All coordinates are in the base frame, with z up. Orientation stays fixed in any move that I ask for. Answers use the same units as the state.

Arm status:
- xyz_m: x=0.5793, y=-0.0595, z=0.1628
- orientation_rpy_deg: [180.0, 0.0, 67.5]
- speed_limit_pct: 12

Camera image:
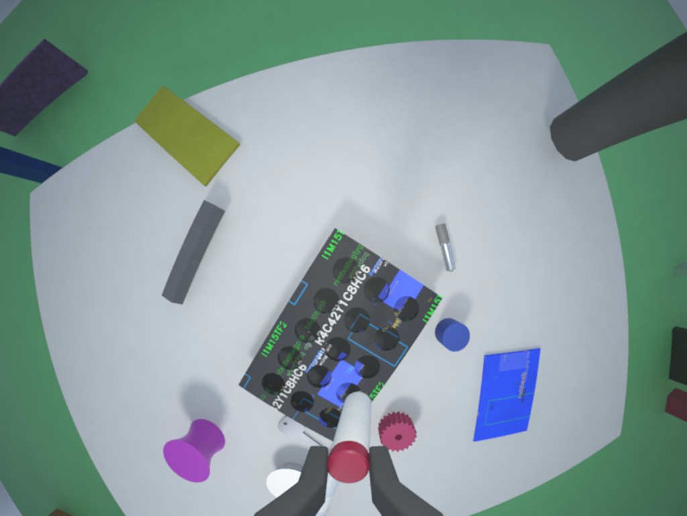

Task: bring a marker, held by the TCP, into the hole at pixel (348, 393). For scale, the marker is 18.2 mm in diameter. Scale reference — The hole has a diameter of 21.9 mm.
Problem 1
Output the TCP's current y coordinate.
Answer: -0.0595 m
